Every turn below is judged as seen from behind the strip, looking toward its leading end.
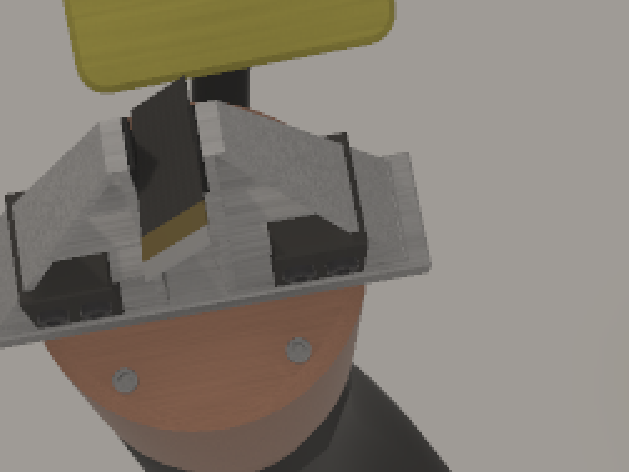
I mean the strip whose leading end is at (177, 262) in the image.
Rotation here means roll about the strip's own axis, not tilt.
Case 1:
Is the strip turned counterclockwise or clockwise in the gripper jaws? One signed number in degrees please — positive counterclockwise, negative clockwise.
-25
